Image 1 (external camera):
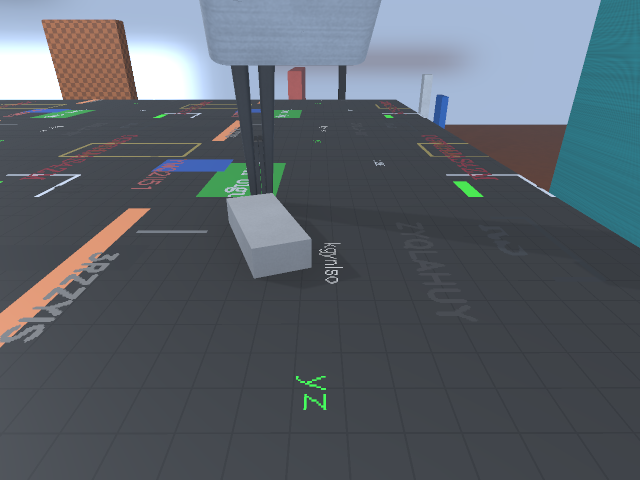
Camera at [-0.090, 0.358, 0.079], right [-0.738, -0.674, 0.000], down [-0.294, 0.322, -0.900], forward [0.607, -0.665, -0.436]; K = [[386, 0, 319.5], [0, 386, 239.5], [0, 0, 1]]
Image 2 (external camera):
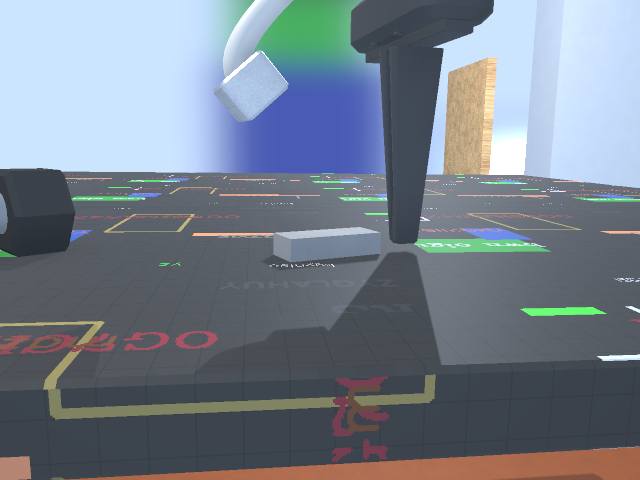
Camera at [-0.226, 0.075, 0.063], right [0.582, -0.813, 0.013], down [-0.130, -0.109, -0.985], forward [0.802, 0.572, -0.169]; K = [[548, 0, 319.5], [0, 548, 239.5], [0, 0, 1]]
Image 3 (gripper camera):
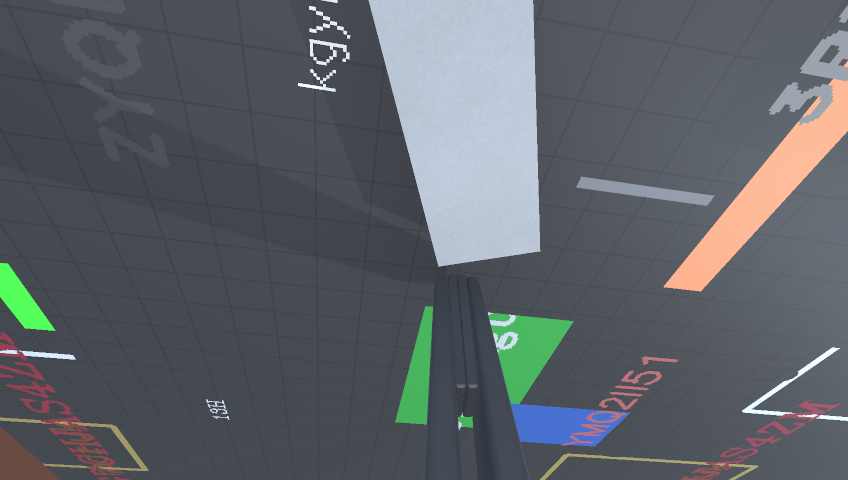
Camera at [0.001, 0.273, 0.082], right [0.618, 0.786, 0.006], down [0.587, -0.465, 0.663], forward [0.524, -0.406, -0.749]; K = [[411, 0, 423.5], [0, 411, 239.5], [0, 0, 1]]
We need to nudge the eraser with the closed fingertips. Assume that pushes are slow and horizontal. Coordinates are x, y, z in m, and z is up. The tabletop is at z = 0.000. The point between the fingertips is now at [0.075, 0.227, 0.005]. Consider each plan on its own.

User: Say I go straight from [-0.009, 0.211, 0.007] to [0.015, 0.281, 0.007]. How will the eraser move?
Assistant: It slides, and turns clockwise by about 40° (seen from above).

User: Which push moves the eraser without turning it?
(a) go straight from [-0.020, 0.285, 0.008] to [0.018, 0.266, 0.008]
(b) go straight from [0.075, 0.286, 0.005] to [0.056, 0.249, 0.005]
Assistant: (a)

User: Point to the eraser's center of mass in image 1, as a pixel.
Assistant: [264, 229]

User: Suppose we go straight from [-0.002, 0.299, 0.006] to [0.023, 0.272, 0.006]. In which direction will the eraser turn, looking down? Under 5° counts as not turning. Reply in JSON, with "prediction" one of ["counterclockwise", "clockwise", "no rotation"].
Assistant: {"prediction": "no rotation"}

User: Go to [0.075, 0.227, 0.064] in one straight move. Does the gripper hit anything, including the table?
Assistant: No

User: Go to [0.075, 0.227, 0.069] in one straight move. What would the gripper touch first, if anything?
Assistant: Nothing

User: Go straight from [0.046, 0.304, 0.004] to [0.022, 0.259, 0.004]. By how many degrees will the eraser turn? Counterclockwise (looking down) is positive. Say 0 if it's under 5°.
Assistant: 37

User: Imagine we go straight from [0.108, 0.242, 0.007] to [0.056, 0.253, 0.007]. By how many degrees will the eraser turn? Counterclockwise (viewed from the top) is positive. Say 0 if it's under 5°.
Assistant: 0

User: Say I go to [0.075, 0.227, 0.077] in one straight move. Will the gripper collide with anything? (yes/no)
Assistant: no
